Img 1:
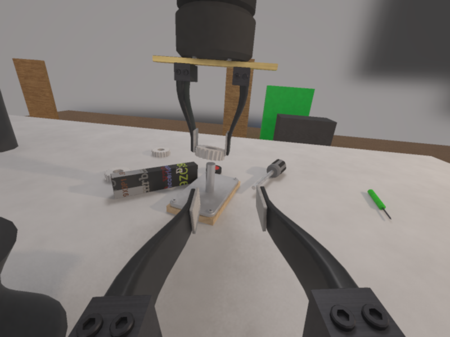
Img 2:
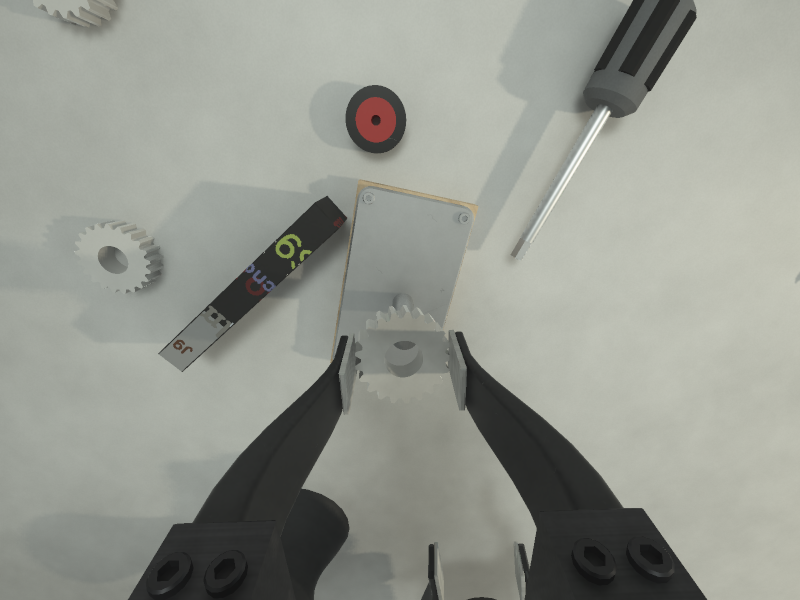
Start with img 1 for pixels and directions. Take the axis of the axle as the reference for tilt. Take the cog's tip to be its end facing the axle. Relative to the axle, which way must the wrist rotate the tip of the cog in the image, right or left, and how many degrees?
Right, 7 degrees

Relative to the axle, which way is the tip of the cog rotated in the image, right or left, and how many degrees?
Left, 7 degrees

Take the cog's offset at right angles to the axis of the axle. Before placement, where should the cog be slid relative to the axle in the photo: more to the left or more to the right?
It should be slid more to the right.

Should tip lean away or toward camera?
away

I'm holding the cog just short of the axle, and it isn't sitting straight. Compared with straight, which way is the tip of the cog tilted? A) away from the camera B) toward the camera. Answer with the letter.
B
